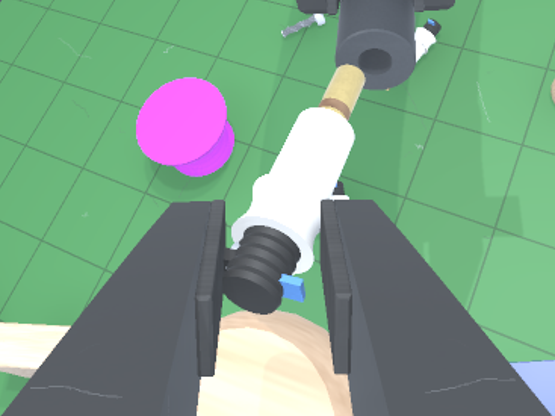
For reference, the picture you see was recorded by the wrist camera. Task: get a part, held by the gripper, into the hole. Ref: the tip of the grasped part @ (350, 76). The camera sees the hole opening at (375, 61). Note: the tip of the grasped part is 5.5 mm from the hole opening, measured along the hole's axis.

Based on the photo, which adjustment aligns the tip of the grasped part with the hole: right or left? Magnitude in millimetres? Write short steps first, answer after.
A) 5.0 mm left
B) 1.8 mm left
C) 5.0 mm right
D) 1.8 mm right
Tip at (350, 76), hole at (375, 61)
Gap along the axis ≈ 5.5 mm
Pushed straight in, it lands at (351, 59)
Its miss has a component of 23.5 px left
Scale that way ≈ 4.66 px/mm
Offset = 23.5 / 4.66 = 5.0 mm
Answer: C

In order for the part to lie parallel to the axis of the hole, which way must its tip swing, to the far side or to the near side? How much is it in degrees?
0°

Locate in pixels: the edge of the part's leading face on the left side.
(335, 72)

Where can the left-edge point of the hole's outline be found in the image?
(357, 61)

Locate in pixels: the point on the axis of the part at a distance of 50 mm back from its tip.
(260, 270)

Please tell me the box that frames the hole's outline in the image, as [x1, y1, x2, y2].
[357, 48, 392, 74]

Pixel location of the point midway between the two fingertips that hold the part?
(273, 231)

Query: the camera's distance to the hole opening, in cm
15.9 cm

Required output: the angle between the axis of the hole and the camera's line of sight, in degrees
40°

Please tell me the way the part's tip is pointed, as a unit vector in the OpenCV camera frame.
[0.36, -0.62, 0.70]

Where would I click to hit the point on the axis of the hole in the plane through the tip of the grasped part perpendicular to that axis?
(374, 78)

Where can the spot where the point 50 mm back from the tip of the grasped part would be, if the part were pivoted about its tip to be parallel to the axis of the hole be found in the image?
(335, 284)
